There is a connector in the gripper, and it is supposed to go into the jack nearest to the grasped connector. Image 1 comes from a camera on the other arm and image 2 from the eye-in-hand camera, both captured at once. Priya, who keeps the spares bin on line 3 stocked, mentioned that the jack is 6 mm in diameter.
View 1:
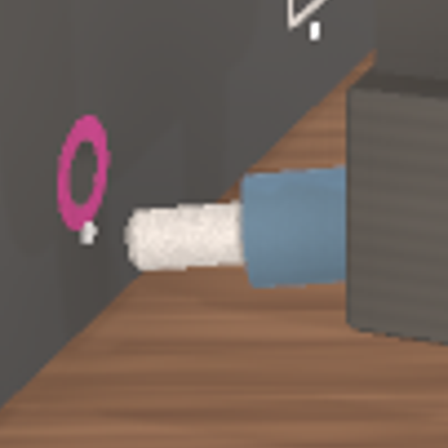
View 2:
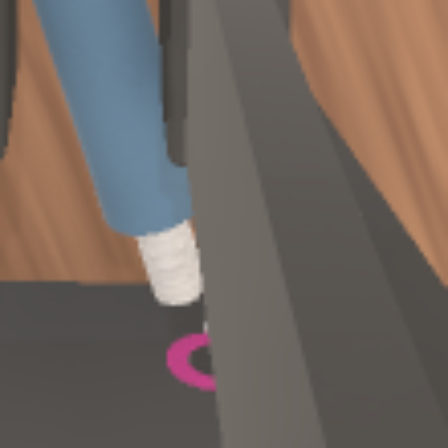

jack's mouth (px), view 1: (82, 173)
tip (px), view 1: (131, 241)
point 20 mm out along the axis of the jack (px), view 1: (291, 202)
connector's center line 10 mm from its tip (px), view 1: (238, 232)
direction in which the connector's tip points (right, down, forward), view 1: [-0.98, 0.06, 0.19]
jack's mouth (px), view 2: (218, 360)
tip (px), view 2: (182, 293)
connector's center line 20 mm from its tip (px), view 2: (130, 127)
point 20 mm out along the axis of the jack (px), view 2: (225, 172)
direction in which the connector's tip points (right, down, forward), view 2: [0.29, 0.90, 0.33]
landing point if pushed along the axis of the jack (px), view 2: (181, 319)
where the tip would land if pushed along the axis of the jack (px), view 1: (101, 237)
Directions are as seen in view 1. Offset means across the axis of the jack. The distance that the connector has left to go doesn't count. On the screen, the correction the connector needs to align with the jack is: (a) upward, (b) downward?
(a) upward
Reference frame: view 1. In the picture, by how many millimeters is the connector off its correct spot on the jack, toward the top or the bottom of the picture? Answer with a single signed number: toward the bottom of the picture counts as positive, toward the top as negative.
+5 mm
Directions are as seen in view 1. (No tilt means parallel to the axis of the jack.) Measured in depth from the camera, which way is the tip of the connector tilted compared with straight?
Toward the camera
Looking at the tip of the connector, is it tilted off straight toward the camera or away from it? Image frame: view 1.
Toward
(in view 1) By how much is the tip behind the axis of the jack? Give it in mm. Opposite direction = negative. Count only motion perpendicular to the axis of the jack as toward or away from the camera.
6
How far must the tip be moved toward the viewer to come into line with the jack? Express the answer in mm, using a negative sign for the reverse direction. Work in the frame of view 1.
6
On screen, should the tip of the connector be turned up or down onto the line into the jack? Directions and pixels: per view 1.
up
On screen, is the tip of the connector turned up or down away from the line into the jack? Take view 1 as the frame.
down
